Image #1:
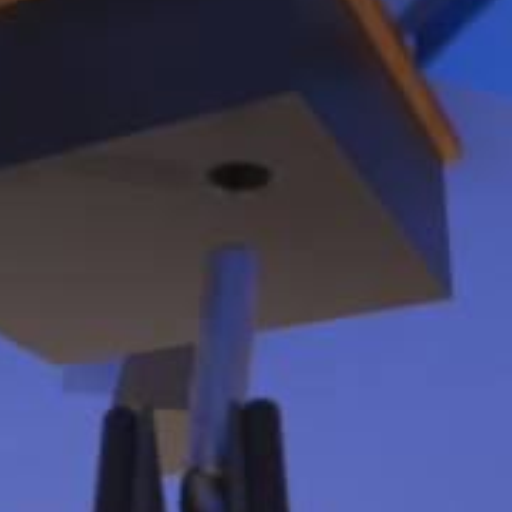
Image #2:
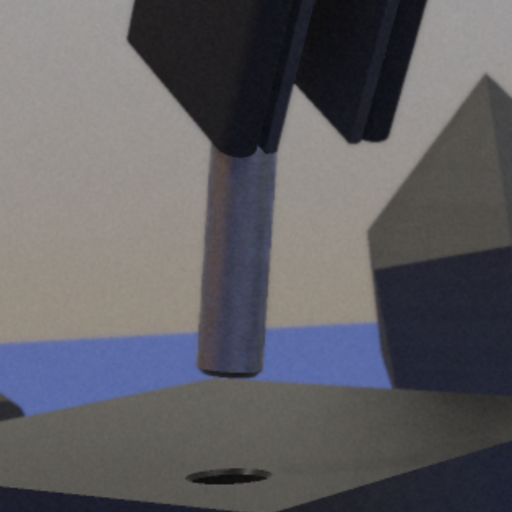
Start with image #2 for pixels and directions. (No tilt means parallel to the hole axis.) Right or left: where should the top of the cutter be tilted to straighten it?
left
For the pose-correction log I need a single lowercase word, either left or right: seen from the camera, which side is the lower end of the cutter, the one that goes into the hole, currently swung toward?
left
